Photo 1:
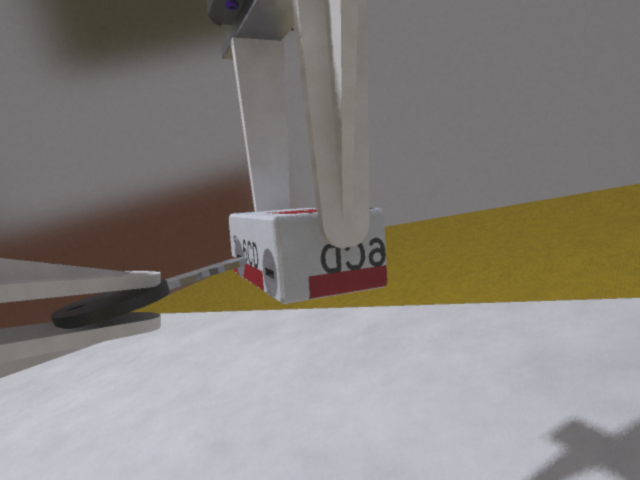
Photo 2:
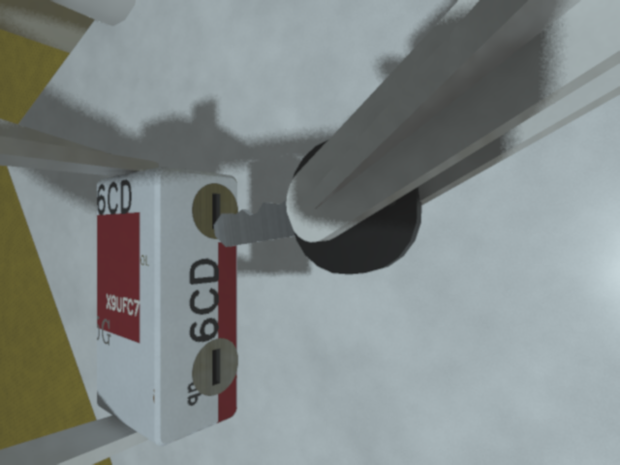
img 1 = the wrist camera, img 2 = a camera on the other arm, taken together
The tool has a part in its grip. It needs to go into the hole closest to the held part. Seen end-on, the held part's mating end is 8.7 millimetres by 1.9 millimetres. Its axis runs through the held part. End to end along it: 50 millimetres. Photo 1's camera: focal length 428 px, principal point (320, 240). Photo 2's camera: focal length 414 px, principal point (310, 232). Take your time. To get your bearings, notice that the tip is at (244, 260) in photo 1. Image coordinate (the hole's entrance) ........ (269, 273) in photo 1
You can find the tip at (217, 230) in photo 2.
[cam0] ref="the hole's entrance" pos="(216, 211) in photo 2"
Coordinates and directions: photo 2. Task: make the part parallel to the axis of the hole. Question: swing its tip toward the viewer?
no
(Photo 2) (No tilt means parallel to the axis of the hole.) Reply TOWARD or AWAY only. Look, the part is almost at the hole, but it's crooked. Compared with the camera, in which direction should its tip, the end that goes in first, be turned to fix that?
AWAY
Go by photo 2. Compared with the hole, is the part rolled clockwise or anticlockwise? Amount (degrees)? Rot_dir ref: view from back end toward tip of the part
anticlockwise, 2.4°
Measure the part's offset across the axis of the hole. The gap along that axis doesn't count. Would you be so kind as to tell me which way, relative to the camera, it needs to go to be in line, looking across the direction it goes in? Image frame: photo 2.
Away from the camera
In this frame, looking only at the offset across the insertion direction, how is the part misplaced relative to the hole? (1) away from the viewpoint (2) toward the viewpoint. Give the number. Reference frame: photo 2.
2
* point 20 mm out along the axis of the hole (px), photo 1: (199, 282)
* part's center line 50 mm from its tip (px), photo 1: (54, 320)
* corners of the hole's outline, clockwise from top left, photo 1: (265, 266), (274, 271), (274, 279), (265, 275)
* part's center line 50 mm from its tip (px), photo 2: (416, 192)
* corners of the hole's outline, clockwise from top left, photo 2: (212, 193), (220, 193), (220, 229), (212, 228)
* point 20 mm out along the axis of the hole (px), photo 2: (268, 208)
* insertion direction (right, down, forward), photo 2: [-0.75, 0.00, 0.66]
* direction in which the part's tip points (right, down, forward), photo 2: [-0.84, 0.14, 0.52]
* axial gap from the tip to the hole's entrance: 5.9 mm
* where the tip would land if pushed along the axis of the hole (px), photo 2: (203, 230)
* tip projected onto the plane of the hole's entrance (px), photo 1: (264, 257)
